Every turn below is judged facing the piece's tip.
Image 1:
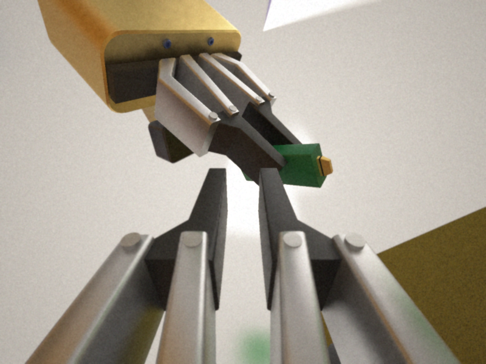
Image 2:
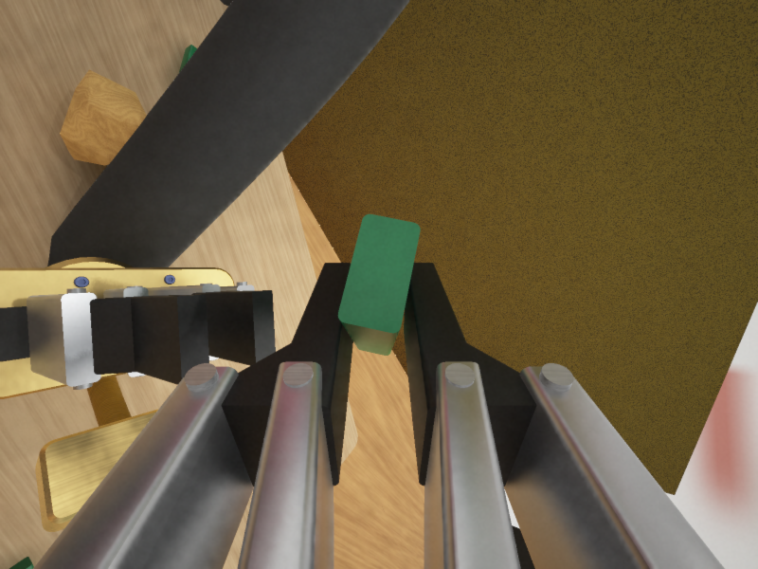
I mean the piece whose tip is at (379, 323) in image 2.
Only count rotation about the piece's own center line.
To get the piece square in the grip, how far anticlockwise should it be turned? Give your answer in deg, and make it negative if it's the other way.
-12

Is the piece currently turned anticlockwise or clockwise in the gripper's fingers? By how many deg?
Anticlockwise, 12°
